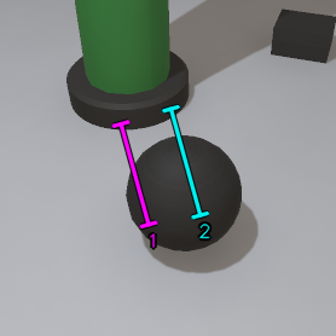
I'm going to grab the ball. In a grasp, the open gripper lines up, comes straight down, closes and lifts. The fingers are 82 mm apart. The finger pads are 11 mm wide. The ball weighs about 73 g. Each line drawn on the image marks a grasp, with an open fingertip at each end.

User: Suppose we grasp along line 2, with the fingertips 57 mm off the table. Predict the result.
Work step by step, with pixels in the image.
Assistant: Open fingertips: [171, 108] and [200, 215]
Way in: clear.
The fingers overlap it by 4 mm from their tips.
They meet a corner or a slope.
That's too steep for friction to hold.
Answer: It slips out of the fingers as they lift.
